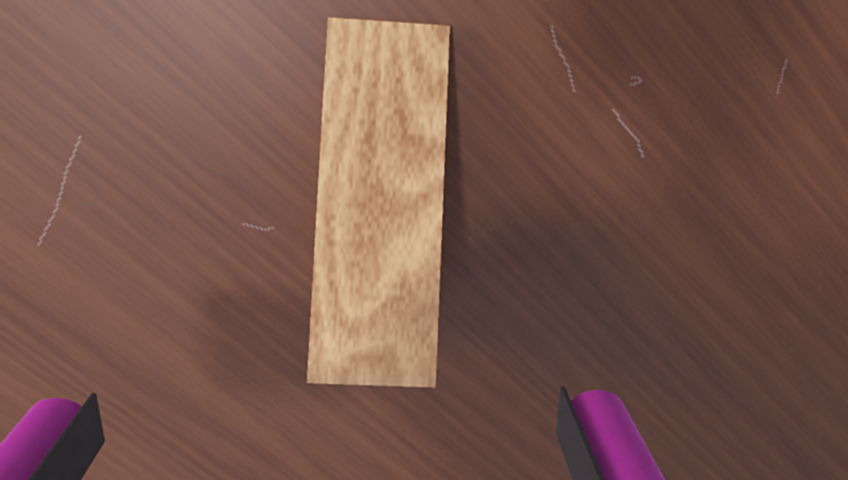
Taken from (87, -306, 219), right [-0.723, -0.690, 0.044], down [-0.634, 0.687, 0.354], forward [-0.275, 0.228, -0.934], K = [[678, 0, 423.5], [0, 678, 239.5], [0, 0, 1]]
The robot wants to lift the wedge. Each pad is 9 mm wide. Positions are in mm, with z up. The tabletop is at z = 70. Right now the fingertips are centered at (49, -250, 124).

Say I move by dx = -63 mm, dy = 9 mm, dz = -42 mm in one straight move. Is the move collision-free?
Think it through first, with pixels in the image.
Path of the gripper's tip: (333, 413) to (511, 478)
Height above the table: 54 mm to 12 mm
Nothing is in the way.
Answer: Yes

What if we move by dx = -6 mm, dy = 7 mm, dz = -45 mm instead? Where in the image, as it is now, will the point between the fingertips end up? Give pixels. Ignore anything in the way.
(350, 332)

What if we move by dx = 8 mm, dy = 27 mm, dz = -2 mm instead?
(198, 477)
